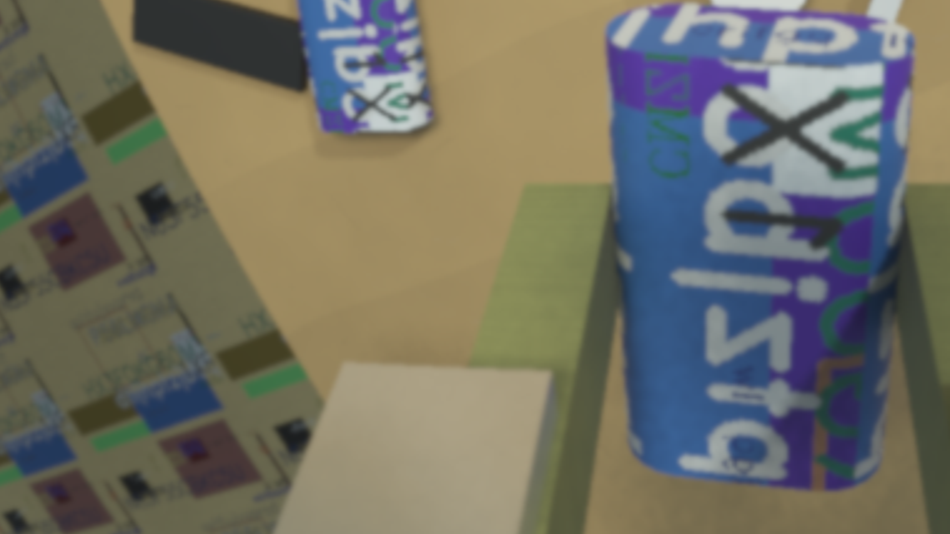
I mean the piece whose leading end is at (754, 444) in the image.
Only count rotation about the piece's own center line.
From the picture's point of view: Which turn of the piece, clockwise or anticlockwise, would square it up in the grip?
anticlockwise
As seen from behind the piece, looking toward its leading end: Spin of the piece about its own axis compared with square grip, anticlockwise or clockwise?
clockwise
